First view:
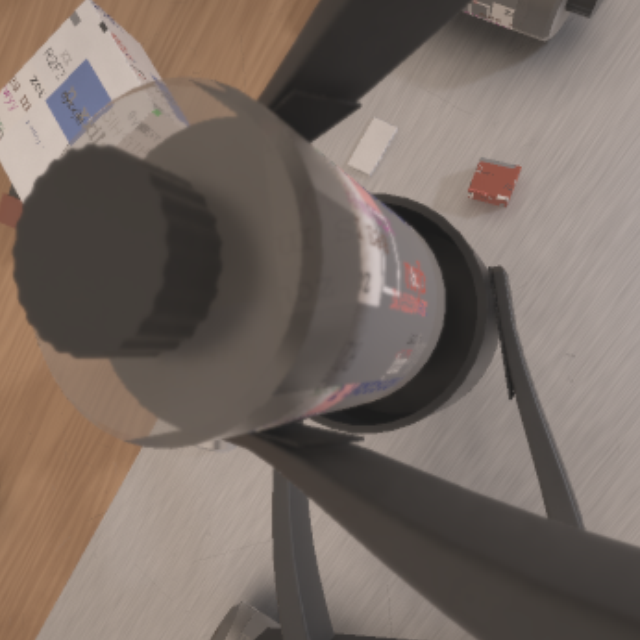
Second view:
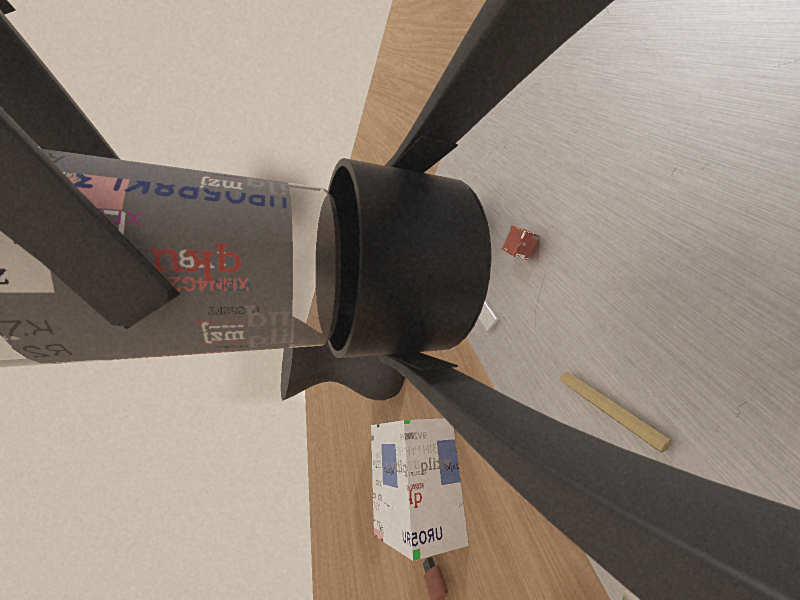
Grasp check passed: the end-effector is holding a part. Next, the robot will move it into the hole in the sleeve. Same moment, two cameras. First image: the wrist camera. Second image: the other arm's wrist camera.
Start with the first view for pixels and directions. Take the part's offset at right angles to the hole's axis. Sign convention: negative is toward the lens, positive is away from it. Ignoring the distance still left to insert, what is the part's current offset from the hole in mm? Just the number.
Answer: 3.2
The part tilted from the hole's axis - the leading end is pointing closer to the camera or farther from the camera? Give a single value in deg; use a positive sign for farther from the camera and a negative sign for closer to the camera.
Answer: 0
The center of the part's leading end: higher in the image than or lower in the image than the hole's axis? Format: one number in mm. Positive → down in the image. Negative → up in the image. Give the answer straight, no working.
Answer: -1.2
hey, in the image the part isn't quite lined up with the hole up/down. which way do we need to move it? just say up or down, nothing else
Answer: down
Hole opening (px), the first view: [358, 314]
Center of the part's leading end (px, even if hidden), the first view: [345, 307]
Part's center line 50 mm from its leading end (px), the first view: [263, 290]
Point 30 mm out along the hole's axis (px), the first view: [319, 306]
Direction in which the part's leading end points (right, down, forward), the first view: [0.49, -0.03, 0.87]
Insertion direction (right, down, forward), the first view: [0.48, -0.02, 0.88]
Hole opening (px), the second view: [335, 261]
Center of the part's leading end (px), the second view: [325, 268]
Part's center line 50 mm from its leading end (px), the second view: [155, 263]
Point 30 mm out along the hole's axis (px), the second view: [241, 256]
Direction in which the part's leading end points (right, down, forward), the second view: [0.92, -0.01, 0.40]
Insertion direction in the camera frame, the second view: [0.92, 0.00, 0.40]
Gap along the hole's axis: 3.1 mm
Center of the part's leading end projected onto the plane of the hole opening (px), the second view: [333, 268]
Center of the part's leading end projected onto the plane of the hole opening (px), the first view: [349, 308]
